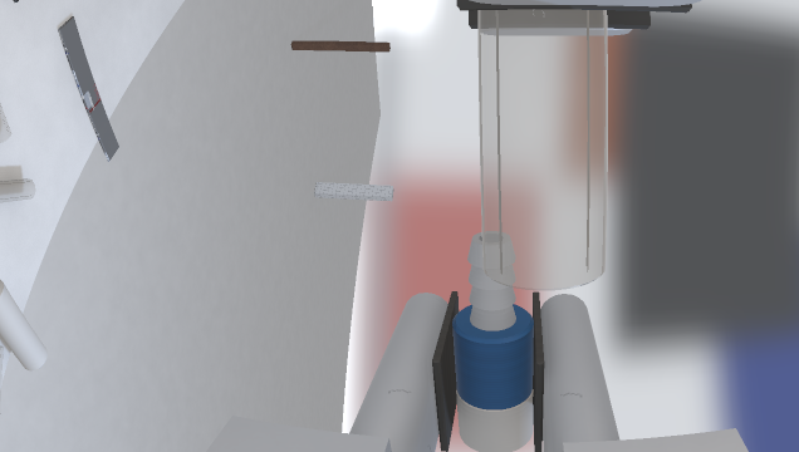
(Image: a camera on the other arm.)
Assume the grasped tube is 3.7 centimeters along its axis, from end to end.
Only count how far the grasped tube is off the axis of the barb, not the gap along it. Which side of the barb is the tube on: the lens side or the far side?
the lens side
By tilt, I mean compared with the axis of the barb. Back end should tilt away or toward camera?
toward
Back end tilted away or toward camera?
away
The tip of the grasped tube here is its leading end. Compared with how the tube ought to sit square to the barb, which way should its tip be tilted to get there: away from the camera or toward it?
Away from the camera
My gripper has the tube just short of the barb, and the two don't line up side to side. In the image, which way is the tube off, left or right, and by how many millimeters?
Right, 6.2 mm
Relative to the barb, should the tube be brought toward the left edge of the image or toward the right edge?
It should be brought toward the left edge.
